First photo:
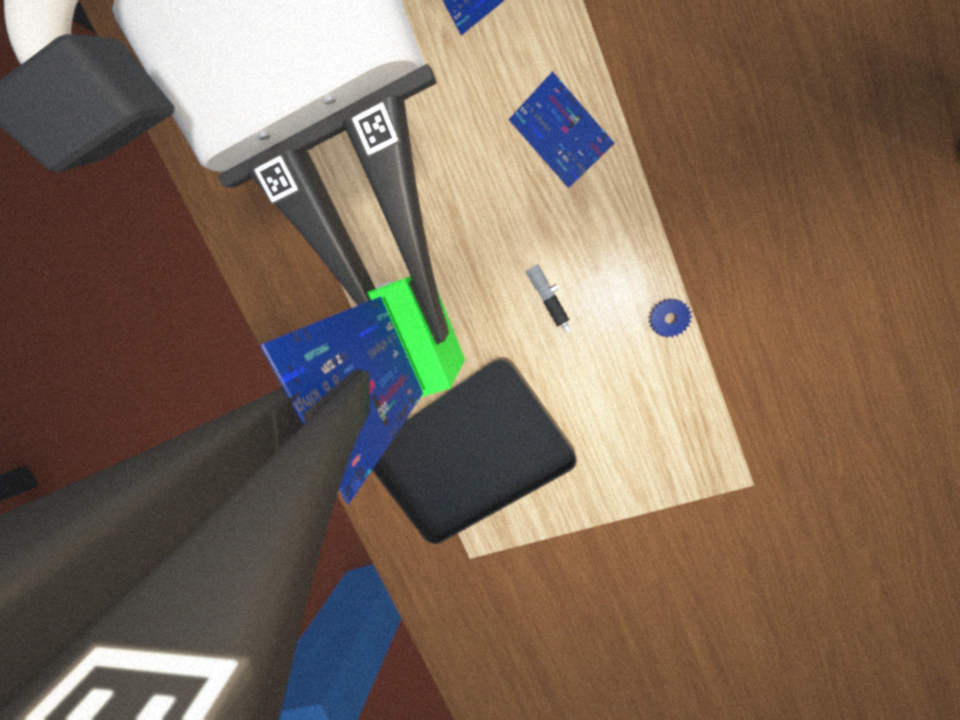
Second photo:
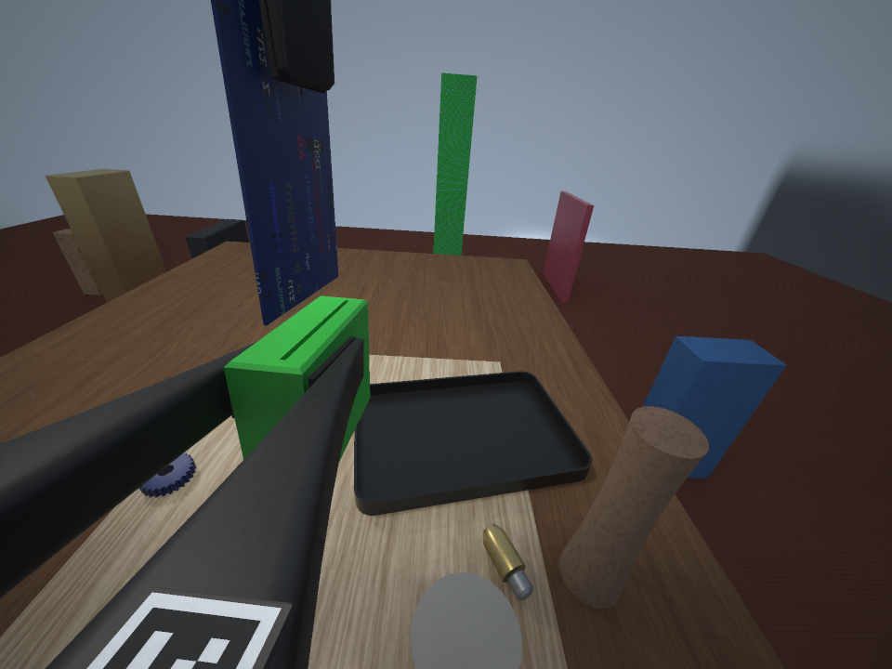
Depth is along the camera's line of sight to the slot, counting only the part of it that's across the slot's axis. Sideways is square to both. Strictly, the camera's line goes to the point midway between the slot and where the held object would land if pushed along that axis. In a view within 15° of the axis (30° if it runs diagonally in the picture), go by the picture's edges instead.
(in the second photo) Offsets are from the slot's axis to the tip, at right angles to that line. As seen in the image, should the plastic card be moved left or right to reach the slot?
Right
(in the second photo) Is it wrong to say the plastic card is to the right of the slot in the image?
Yes
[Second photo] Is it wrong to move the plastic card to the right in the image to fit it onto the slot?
No
